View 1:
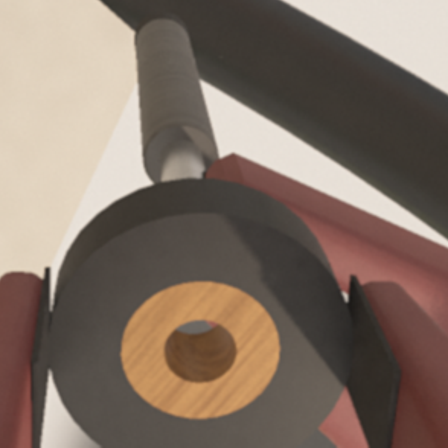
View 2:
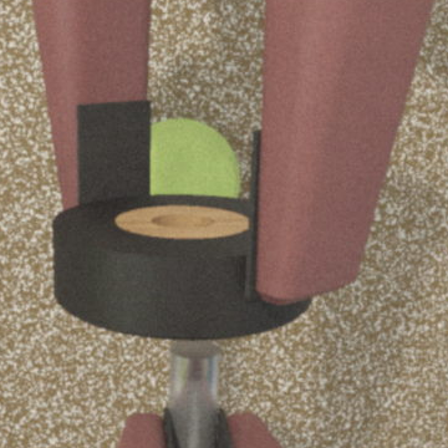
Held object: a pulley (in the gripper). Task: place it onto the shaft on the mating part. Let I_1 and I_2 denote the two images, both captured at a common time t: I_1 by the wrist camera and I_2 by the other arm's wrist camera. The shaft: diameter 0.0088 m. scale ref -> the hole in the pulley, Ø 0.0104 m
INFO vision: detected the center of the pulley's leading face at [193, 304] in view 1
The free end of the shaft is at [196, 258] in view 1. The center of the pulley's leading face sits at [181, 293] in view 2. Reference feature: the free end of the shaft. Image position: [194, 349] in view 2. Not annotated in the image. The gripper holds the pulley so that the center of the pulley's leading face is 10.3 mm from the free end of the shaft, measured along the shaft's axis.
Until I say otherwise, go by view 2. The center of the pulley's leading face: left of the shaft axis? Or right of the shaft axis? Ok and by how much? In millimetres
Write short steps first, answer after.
Leading end at [181, 293], shaft at [194, 349]
Gap along the axis ≈ 10.3 mm
Pushed straight on, it lands at [179, 349]
Its miss has a component of 15.3 px left
Scale that way ≈ 5.78 px/mm
Offset = 15.3 / 5.78 = 2.6 mm
=> left, 2.6 mm

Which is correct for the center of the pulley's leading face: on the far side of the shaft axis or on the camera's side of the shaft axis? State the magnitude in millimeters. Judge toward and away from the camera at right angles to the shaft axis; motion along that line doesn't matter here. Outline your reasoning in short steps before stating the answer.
View 2: leading end at [181, 293], shaft at [194, 349]
View 1: leading end at [193, 304], shaft at [196, 258]
Let g be the gap along the axis, d the offset away from view 2's camera, and s the offset to the right in view 2
s ≈ -2.6 mm
In view 2 it looks 9.2 mm out along the axis: 0.92 g + 0.39 d = 9.2
In view 1 it looks 6.8 mm out along the axis: 0.48 g - 0.69 d - 0.55 s = 6.8
Solving: g = 10.3 mm, d = -0.6 mm
=> camera's side, 0.6 mm

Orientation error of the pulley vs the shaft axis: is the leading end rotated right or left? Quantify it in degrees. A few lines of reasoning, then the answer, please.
Leading end at [181, 293]
10 mm back along its center line: [182, 236]
If it were straight, that would be at [182, 236]
The difference has a component of 0.0 px right
At about 6.04 px/mm, that's 0.0 / 6.04 = 0.0 mm
Its back end leans asin(0.0 / 10) = 0° that way
=> 0 deg
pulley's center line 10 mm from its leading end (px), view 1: [198, 341]
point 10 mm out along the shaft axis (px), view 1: [202, 289]
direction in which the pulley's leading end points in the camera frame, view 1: [0.02, -0.31, 0.95]
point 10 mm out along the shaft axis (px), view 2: [196, 294]
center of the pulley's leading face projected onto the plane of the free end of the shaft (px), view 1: [188, 271]
